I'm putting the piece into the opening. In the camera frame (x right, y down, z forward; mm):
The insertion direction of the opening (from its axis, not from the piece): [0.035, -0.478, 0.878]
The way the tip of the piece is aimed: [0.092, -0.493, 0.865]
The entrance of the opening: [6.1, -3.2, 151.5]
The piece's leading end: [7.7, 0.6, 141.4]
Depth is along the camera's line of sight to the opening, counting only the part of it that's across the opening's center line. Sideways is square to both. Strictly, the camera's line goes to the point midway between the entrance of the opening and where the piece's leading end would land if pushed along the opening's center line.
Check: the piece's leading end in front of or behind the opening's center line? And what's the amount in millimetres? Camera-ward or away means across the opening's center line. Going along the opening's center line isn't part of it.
1.5 mm in front

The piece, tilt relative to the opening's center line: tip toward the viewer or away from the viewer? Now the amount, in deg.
1 degree toward

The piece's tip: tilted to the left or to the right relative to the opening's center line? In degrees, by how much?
3 degrees right

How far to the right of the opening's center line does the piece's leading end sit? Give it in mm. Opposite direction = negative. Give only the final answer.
2.0
